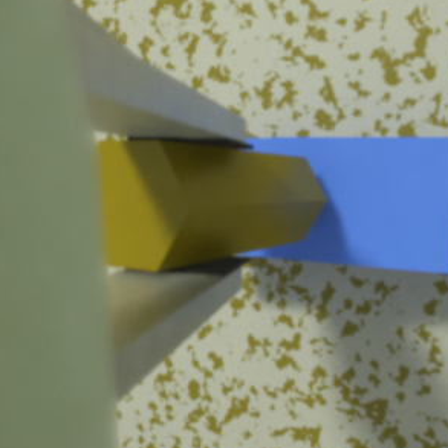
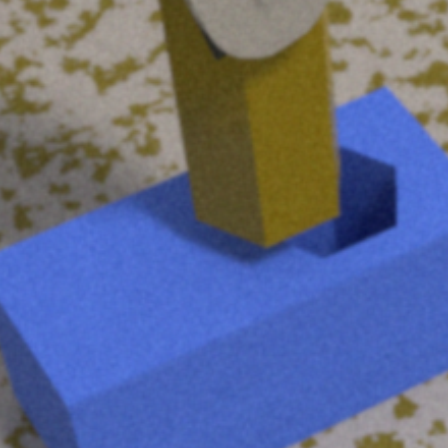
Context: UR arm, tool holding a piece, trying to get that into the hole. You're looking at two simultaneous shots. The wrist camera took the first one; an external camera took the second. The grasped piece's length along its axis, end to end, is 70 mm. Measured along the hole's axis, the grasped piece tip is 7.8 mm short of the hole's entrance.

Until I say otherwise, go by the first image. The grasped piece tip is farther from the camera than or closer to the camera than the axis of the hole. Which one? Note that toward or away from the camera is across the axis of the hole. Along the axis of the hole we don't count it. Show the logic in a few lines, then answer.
The first image: leading end at [282, 198], hole at [262, 197]
The second image: leading end at [268, 188], hole at [325, 198]
Let g be the gap along the axis, d the offset away from the first image's camera, and s the offset downward in the first image
s ≈ 0.6 mm
In the first image it looks -5.8 mm out along the axis: 0.43 g + 0.9 d = -5.8
In the second image it looks 2.4 mm out along the axis: 0.71 g + 0.35 d + 0.61 s = 2.4
Solving: g = 7.9 mm, d = -10.2 mm
Answer: closer

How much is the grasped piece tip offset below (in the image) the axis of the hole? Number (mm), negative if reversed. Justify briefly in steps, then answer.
Leading end at [282, 198], hole at [262, 197]
Gap along the axis ≈ 7.8 mm
Pushed straight in, it lands at [293, 197]
Its miss has a component of 1.9 px down in the image
Scale that way ≈ 3.35 px/mm
Offset = 1.9 / 3.35 = 0.6 mm
Answer: 0.6

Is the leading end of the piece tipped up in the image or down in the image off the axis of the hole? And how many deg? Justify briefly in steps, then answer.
Leading end at [282, 198]
50 mm back along its center line: [186, 202]
If it were straight, that would be at [186, 202]
The difference has a component of 0.0 px up in the image
At about 4.76 px/mm, that's 0.0 / 4.76 = 0.0 mm
Its rear end leans asin(0.0 / 50) = 0° that way
Answer: 0°
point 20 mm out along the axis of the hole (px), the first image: [230, 198]
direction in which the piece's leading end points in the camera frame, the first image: [0.43, -0.03, 0.90]
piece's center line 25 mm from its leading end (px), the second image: [253, 69]
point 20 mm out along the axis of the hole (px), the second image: [317, 108]
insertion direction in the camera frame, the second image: [0.01, 0.57, 0.82]
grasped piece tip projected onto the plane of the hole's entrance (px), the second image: [272, 222]

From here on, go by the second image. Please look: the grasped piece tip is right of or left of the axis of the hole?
left

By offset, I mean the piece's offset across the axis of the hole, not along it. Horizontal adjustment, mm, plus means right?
9.2 mm
